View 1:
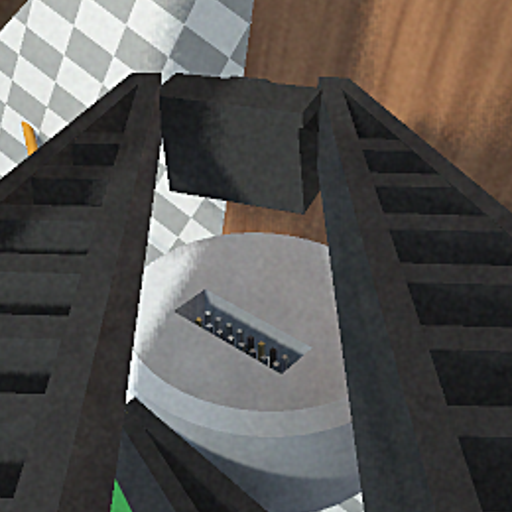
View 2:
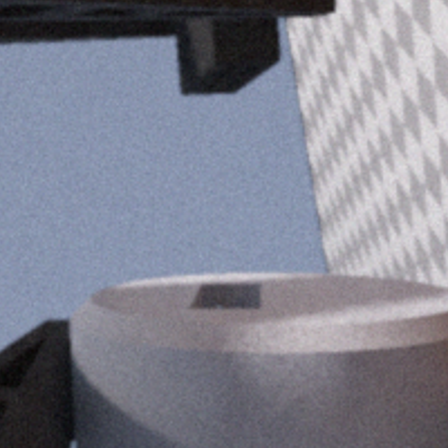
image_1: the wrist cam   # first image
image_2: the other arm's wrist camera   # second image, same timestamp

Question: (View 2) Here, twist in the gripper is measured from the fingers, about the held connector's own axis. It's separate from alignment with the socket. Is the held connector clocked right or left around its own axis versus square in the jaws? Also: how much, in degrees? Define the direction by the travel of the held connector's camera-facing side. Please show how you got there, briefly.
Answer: Across its leading end, its midline runs from (196, 82) to (257, 79)
Square in the fingers, that would run from (201, 79) to (251, 81)
So it's rolled about 25° left
Answer: left, 25°
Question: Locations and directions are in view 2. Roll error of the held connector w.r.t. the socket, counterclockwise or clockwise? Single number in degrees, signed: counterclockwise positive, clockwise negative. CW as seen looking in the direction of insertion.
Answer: 15
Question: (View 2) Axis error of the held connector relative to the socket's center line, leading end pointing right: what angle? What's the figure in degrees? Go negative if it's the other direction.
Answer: 4
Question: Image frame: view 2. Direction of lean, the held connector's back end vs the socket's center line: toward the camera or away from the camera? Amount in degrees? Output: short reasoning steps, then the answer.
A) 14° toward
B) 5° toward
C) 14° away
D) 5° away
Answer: If it were straight, the held connector would be seen about 94° from end-on
It's seen about 99° from end-on
Its back end leans 99 - 94 = 5° away from the camera, so its leading end points toward the camera
Answer: D
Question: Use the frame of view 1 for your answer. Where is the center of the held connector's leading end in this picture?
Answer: (245, 191)
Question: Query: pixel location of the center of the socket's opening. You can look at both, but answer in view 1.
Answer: (240, 328)
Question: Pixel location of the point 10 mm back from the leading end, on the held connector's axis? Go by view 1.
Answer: (238, 122)
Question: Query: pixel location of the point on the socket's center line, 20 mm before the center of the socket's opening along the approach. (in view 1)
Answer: (244, 206)
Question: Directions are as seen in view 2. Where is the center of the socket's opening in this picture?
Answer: (228, 295)
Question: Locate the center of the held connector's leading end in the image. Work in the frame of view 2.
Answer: (227, 80)
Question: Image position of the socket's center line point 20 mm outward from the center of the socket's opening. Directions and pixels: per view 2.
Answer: (227, 104)
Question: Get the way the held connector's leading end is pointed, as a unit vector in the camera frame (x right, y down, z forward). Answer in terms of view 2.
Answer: [0.08, 0.99, 0.09]
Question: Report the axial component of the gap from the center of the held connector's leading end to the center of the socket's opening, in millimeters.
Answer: 22.3 mm
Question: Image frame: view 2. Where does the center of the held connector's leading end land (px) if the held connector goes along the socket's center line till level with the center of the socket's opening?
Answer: (228, 295)
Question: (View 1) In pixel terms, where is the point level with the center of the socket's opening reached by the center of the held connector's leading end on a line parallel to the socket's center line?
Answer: (240, 329)
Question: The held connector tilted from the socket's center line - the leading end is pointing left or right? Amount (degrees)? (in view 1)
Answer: right, 7°
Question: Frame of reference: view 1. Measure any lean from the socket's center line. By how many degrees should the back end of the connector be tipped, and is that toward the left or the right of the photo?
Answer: 7°, toward the right.
